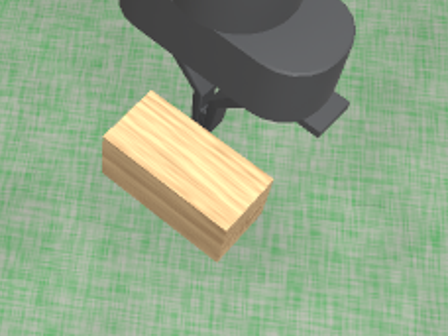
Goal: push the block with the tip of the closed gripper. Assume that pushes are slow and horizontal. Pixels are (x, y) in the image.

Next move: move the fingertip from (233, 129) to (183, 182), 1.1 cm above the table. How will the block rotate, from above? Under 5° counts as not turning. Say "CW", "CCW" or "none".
none
